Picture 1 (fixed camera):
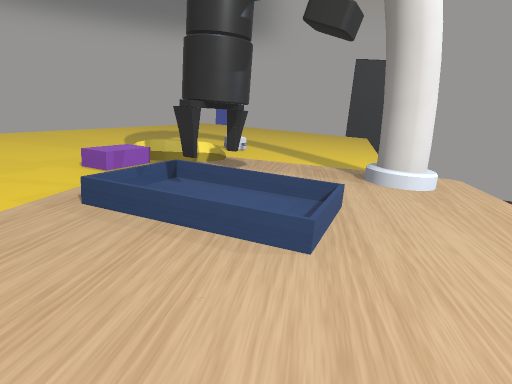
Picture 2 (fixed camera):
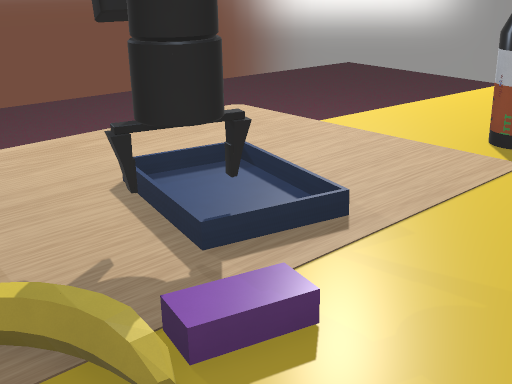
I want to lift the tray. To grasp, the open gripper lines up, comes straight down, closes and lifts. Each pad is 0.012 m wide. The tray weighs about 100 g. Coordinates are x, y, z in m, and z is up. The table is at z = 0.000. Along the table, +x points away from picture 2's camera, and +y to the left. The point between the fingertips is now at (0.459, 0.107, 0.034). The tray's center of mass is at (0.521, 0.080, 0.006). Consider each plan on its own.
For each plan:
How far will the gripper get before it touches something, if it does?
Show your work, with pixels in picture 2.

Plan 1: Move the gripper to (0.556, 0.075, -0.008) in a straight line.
Path of the gripper's tip: (183, 182) to (233, 191)
Height above the table: 0.034 m to -0.008 m
After 0.042 m, a finger hits the tray at (158, 188).
Answer: About 0.042 m

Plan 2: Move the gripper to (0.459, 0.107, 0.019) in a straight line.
Path of the gripper's tip: (183, 182) to (184, 202)
Height above the table: 0.034 m to 0.019 m
Nothing is in the way.
Answer: All the way

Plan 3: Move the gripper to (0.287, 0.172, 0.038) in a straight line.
Path of the gripper's tip: (183, 182) to (11, 290)
Height above the table: 0.034 m to 0.038 m
Nothing is in the way.
Answer: All the way
